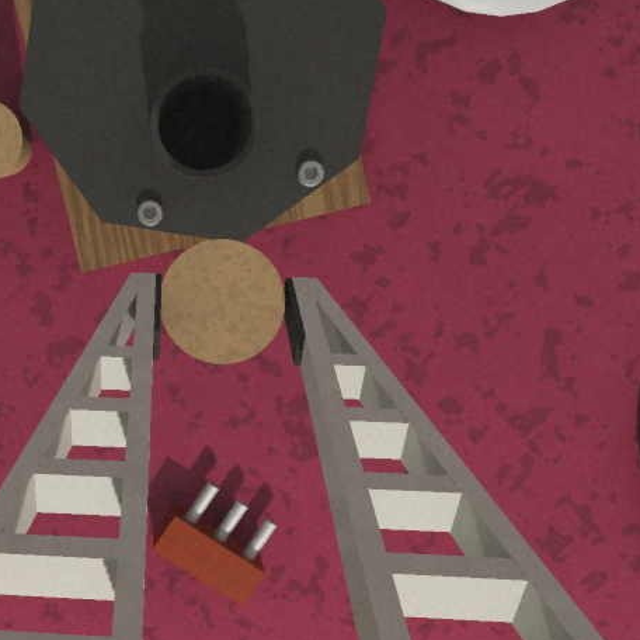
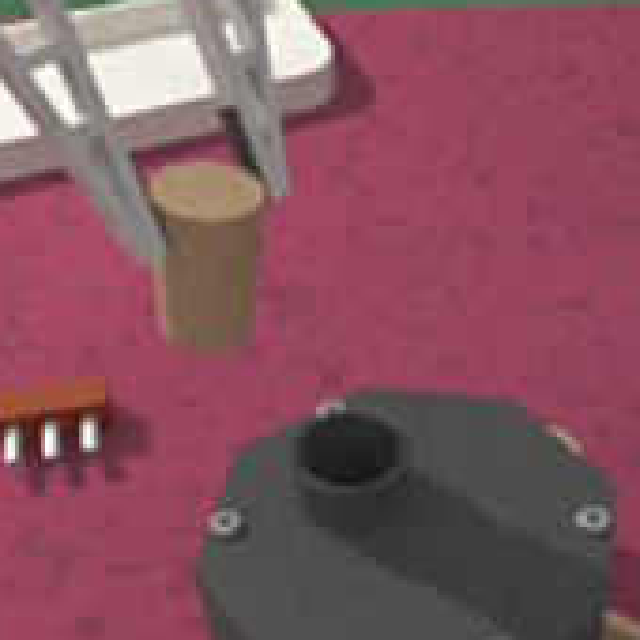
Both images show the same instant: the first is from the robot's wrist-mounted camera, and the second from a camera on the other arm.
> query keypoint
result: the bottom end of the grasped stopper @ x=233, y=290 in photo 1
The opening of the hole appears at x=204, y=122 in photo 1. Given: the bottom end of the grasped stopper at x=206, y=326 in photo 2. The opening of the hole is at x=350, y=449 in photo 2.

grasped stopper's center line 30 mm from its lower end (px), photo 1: x=222, y=300
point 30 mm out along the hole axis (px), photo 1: x=212, y=109
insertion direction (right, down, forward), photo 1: [0.07, -0.13, 0.99]
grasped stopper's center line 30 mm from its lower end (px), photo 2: x=206, y=205
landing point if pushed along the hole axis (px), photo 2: x=217, y=381
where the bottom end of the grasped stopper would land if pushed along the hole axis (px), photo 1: x=228, y=283
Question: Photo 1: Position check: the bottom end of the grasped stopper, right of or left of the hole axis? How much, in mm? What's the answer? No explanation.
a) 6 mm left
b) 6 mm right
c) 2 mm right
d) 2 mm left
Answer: b
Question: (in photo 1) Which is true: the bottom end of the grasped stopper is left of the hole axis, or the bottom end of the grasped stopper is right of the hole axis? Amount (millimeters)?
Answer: right, 6 mm
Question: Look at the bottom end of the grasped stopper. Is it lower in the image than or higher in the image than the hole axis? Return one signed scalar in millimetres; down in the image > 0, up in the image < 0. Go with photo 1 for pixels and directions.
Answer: +39
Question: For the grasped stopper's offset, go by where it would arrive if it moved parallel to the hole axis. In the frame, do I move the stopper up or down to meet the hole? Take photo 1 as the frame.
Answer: up
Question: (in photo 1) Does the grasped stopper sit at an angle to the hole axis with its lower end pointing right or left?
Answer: right
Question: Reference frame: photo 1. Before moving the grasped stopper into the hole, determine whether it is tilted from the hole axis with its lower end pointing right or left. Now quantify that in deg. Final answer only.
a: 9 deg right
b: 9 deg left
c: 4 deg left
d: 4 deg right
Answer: a
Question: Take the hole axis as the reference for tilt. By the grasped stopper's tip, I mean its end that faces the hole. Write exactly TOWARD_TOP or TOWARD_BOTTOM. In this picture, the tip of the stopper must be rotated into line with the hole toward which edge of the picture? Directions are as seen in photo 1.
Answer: TOWARD_TOP
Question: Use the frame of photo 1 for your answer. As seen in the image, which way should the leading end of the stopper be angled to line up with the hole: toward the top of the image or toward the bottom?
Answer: top
